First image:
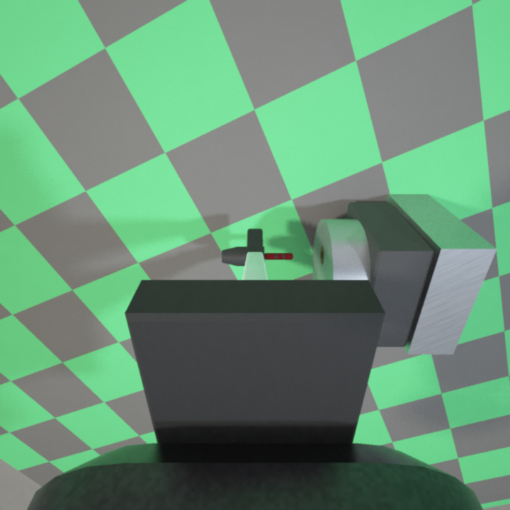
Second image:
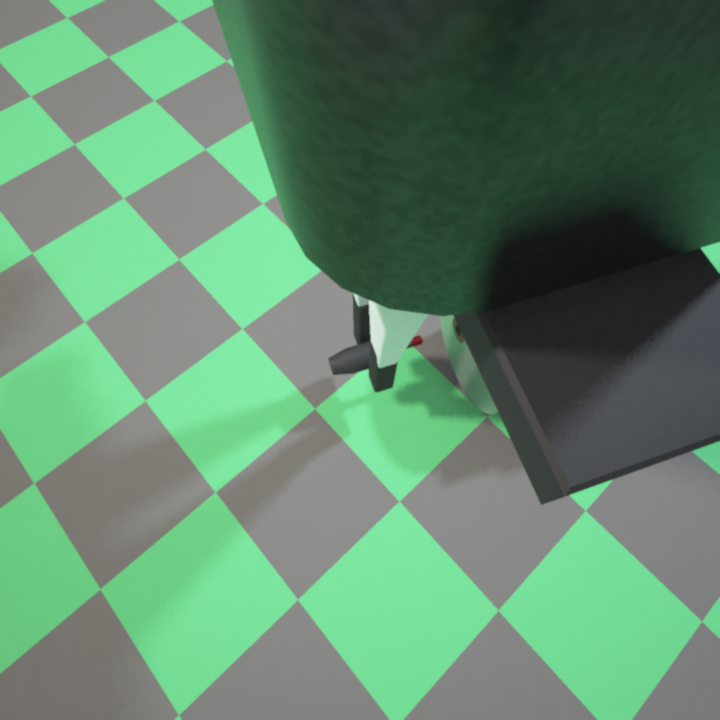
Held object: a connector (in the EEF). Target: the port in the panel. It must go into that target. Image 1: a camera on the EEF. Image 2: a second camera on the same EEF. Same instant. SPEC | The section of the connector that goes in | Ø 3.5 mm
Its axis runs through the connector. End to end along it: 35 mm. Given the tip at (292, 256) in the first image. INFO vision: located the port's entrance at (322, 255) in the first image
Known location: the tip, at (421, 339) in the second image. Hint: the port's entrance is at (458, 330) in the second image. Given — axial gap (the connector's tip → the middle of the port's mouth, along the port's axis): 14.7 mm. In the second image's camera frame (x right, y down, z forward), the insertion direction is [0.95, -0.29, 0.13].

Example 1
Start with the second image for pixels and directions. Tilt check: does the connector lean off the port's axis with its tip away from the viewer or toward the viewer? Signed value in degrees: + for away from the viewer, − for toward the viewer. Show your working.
If it were straight, the connector would be seen about 75° from end-on
It's seen about 75° from end-on
Its back end leans 75 - 75 = 0°
=> 0

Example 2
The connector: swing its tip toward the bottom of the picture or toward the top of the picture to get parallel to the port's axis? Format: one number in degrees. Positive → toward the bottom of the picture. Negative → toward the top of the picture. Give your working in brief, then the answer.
Tip at (421, 339)
30 mm back along its center line: (343, 362)
If it were straight, that would be at (343, 362)
The difference has a component of 0.0 px toward the top of the picture
At about 2.8 px/mm, that's 0.0 / 2.8 = 0.0 mm
Its back end leans asin(0.0 / 30) = 0° that way
=> 0

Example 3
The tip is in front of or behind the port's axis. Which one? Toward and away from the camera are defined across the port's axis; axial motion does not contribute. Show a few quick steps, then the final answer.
The second image: tip at (421, 339), port at (458, 330)
The first image: tip at (292, 256), port at (322, 255)
Let g be the gap along the axis, d the offset away from the second image's camera, and s the offset downward in the second image
s ≈ -0.7 mm
In the second image it looks 13.4 mm out along the axis: 0.94 g + 0.33 d = 13.4
In the first image it looks 0.7 mm across the axis (down is positive): -0.8 d + 0.6 s = 0.7
Solving: g = 14.7 mm, d = -1.4 mm
=> in front

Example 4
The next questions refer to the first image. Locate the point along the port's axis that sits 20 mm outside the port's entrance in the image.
(281, 255)

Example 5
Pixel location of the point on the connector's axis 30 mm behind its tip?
(231, 256)

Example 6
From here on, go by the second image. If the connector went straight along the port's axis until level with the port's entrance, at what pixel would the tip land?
(458, 328)

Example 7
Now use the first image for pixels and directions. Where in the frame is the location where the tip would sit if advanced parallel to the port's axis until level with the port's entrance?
(322, 256)

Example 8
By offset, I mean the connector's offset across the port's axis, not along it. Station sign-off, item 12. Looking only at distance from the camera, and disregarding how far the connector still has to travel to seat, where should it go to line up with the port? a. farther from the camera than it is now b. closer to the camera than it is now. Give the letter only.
a

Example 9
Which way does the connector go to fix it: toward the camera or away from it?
Away from the camera, 1.3 mm.
